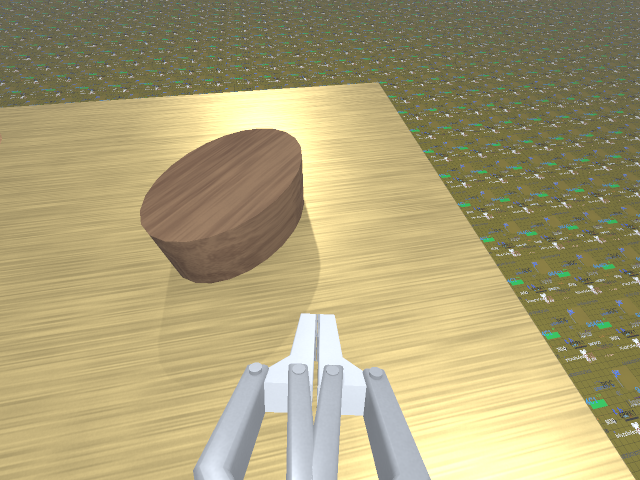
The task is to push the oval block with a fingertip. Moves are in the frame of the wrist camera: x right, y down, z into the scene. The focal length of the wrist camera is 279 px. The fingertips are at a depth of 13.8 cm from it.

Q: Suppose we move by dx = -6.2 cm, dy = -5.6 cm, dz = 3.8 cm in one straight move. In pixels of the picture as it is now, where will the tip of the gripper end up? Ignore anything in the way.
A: (219, 218)

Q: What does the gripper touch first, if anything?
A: The oval block
